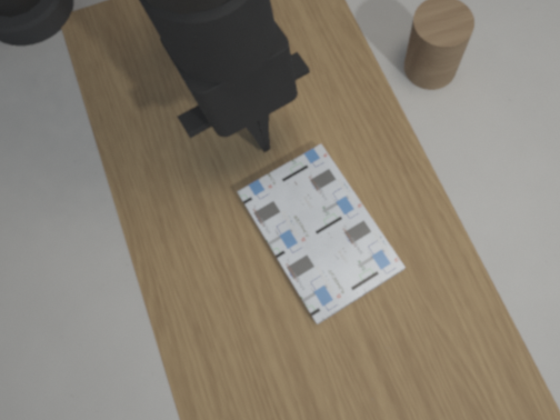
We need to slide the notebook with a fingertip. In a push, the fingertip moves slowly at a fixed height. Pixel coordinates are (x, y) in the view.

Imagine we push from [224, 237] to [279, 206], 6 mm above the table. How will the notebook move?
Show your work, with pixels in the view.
In the view, it goes mostly right.
The center of mass is at [319, 230].
The push's line passes above the center of mass.
Pushing right, above the center of mass, turns it clockwise.
Answer: It slides, and turns clockwise by about 15° (seen from above).
